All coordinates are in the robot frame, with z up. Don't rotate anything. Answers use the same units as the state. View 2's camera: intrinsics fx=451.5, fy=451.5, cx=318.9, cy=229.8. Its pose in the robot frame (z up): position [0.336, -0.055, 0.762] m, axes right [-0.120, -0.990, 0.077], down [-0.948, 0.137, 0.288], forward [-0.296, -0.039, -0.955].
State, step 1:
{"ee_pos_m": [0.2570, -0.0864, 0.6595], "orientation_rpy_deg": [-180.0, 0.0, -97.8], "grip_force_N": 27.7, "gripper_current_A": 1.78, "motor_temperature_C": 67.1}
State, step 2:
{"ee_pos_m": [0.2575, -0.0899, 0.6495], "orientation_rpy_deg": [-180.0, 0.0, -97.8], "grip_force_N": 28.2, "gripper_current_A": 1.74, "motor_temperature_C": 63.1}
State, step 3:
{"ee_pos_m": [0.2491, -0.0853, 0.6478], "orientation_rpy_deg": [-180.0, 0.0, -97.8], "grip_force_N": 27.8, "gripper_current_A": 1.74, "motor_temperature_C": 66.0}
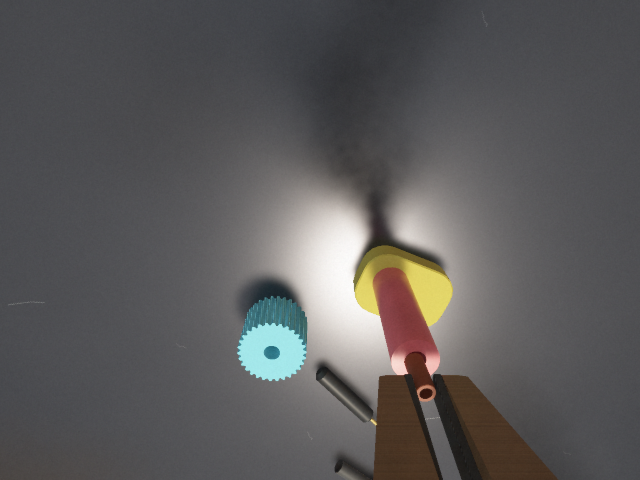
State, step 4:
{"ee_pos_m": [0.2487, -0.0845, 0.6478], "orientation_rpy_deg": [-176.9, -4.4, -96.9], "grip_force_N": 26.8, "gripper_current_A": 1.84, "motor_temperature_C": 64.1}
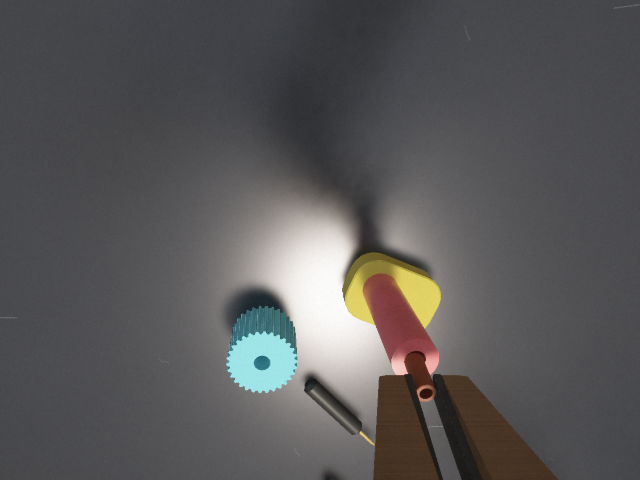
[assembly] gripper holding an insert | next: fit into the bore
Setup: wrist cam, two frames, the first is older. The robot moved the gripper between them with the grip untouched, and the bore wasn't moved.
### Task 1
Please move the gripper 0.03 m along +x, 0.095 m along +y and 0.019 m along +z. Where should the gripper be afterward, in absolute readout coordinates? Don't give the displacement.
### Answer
[0.2787, 0.0105, 0.6668]
